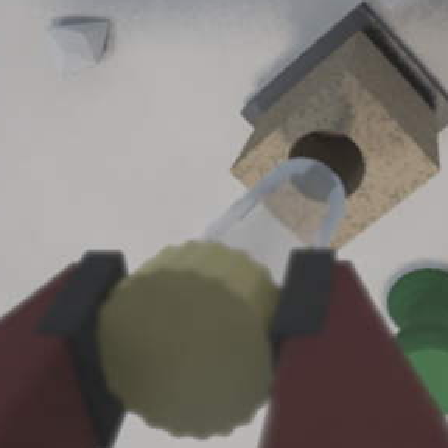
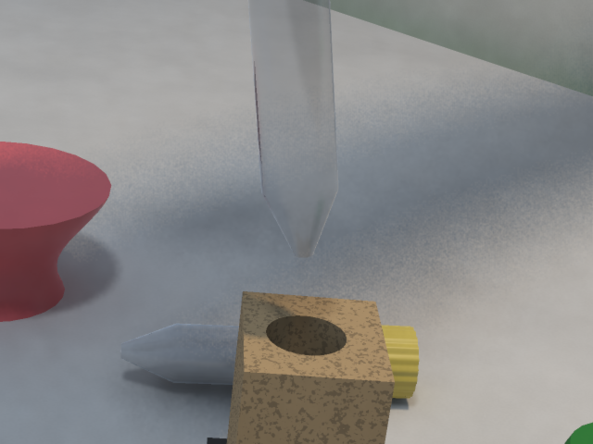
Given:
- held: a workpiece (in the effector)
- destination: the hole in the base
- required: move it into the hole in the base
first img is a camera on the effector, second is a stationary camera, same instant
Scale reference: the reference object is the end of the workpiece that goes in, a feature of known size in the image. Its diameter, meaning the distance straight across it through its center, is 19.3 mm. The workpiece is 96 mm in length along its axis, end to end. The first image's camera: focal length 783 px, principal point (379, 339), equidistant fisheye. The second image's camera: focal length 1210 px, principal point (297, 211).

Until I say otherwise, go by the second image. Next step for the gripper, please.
Tilt the workpiece's rear end 10 deg to the right and 3 deg nearer to the camera, pivoting on its tip. Shift the workpiece 3 mm to the right and 2 mm nearer to the camera. Then guide it straight in.
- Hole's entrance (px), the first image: (325, 166)
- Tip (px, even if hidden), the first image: (316, 183)
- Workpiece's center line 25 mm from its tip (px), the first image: (295, 210)
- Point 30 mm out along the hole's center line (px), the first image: (312, 213)
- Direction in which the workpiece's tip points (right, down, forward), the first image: [0.10, -0.41, 0.91]
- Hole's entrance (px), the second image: (306, 335)
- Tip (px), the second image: (303, 254)
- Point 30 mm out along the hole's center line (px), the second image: (320, 229)
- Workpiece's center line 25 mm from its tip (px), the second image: (298, 160)
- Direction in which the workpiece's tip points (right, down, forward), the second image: [0.06, 0.94, 0.34]
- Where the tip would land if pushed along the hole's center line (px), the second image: (294, 329)
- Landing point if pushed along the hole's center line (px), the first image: (325, 152)
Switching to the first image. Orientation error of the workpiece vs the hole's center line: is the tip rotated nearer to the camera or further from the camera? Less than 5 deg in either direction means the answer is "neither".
Further
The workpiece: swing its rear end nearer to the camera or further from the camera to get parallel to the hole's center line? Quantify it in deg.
8 deg further
